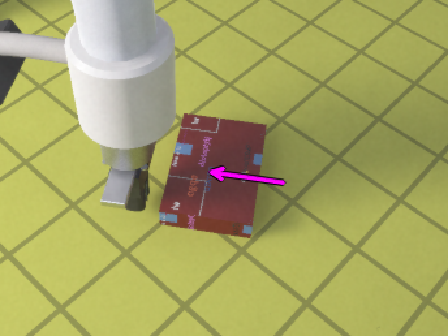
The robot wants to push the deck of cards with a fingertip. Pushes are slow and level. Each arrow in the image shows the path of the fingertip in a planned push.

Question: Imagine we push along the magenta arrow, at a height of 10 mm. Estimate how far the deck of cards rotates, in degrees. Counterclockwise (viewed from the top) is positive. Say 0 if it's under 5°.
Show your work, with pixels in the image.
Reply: The push goes from (282, 182) to (212, 172).
In the image, it goes mostly left.
The center of mass is at (215, 172).
The push's line passes through the center of mass.
Pushing left, through the center of mass, slides it with almost no turn.
Answer: 0
